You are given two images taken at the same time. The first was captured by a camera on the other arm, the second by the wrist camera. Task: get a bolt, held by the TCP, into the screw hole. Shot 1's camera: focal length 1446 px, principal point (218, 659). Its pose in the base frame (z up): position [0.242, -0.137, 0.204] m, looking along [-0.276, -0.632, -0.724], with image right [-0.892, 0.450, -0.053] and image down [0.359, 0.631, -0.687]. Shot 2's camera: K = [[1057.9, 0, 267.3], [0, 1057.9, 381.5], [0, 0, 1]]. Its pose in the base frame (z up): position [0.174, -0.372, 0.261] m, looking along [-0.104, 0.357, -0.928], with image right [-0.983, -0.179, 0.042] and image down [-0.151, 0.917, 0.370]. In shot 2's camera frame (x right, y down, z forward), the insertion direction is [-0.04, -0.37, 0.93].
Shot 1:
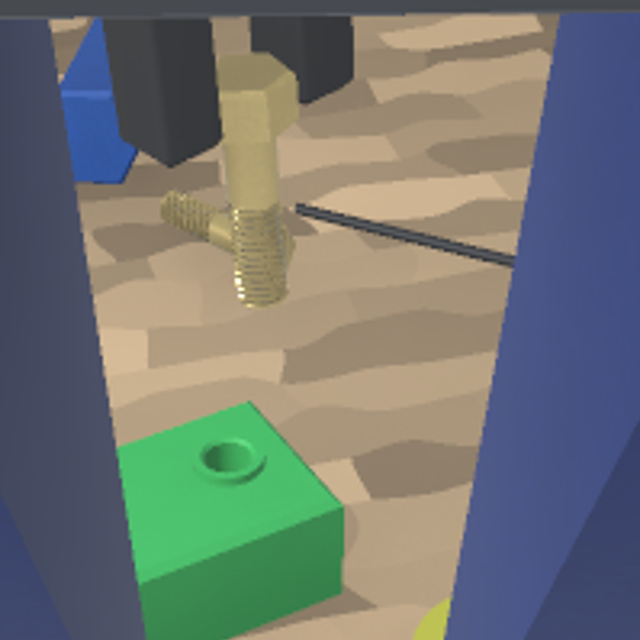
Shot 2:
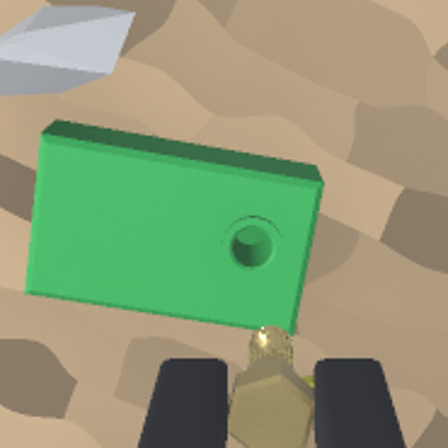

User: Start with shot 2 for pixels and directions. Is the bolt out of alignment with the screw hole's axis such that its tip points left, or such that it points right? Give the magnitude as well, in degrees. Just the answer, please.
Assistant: Right, 2°
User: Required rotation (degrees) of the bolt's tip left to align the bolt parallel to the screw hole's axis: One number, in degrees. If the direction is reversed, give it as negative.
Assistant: 2
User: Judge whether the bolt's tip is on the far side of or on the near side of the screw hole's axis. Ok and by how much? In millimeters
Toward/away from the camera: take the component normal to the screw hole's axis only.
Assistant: Far side, 9 mm
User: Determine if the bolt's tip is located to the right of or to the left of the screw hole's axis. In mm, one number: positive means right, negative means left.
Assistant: 1
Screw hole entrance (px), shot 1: (227, 454)
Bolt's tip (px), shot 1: (262, 295)
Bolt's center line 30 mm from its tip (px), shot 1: (246, 108)
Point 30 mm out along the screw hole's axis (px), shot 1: (218, 305)
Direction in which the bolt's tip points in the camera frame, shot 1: [0.10, 0.68, 0.73]
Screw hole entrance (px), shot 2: (252, 248)
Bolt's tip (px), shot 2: (270, 345)
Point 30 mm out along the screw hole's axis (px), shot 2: (257, 290)
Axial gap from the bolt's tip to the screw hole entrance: 35 mm
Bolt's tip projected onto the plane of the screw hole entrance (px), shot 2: (263, 289)
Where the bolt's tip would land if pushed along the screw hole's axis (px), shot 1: (269, 474)
